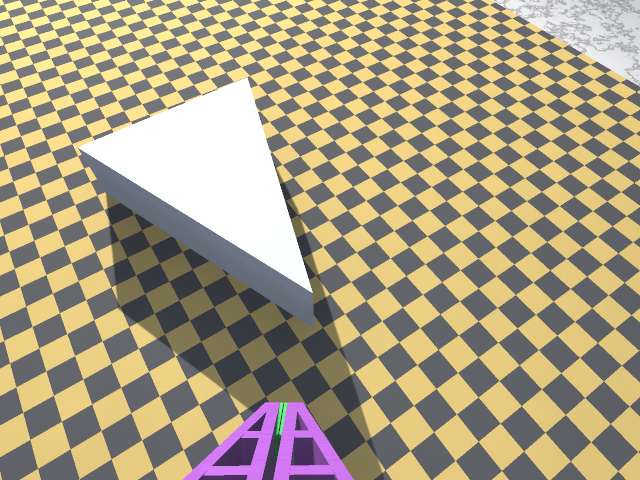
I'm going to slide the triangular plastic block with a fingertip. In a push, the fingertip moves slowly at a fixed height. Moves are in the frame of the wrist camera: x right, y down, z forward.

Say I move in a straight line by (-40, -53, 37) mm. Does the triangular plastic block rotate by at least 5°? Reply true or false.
false

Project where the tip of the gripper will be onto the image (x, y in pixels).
(181, 228)
